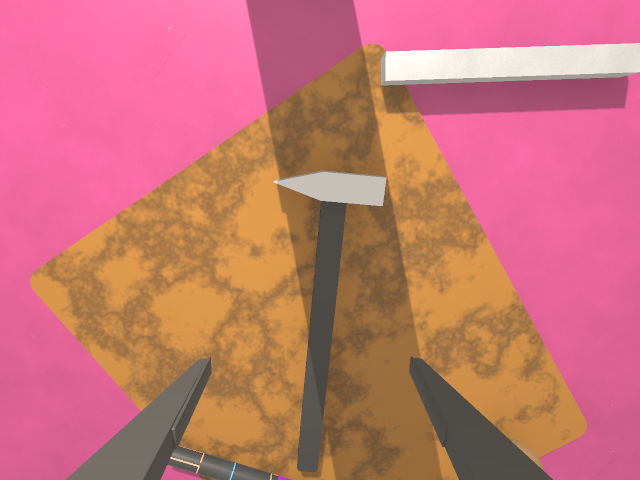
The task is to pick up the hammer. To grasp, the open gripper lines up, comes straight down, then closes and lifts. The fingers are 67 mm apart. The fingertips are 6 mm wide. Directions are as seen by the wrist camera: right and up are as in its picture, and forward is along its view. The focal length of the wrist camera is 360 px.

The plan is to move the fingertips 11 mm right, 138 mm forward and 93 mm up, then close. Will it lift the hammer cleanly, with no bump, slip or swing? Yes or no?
No

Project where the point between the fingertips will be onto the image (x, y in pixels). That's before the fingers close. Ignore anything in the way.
[330, 169]

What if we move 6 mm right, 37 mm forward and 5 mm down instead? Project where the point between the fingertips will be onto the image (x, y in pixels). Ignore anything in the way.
[326, 346]

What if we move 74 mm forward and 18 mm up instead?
[314, 285]
